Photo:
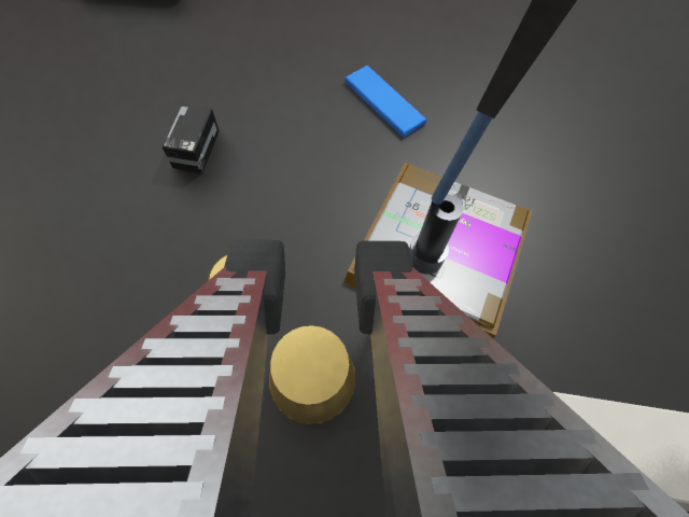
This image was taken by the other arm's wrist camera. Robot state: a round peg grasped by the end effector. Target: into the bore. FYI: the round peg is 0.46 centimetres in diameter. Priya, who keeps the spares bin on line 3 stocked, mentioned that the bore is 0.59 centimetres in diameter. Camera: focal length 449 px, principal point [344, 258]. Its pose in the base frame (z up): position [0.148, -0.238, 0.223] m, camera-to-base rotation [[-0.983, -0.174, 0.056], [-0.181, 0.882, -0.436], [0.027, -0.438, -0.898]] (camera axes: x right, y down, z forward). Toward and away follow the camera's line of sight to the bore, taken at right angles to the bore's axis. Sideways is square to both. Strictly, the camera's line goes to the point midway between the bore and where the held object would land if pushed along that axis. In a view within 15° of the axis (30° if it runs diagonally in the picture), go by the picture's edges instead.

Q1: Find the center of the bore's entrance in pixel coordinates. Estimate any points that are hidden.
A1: [447, 206]
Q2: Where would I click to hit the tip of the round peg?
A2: [437, 199]
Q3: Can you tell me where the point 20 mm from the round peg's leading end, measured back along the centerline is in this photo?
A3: [457, 164]
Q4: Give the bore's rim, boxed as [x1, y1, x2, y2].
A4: [439, 200, 454, 213]
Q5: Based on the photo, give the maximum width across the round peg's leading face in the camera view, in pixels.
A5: 12 px
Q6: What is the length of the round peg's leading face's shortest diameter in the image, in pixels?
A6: 9 px
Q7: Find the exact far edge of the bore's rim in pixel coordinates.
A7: [449, 201]
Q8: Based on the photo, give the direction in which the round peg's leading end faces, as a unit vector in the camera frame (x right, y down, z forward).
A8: [-0.16, 0.47, 0.87]
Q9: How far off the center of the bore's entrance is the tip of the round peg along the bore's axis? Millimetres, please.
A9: 1.5 mm
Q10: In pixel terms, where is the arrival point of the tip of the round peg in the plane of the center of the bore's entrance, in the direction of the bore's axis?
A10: [436, 201]
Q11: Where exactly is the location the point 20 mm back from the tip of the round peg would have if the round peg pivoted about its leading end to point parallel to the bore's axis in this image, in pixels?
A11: [451, 161]
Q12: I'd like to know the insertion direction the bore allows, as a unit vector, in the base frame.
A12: [0.02, 0.09, -1.00]
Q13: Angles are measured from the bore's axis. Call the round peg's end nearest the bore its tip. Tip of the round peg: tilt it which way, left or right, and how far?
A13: 6° to the right
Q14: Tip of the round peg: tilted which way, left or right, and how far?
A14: 6° to the left
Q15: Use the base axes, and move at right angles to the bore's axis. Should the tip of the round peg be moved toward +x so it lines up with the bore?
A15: No
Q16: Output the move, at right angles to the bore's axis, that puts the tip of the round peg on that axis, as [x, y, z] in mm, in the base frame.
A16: [-4.3, 1.4, 0.0]
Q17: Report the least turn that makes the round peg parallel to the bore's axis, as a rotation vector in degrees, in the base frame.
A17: [1, 6, 1]
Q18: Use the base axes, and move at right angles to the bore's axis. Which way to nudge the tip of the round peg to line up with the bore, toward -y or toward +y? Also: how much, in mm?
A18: +y, 1.4 mm
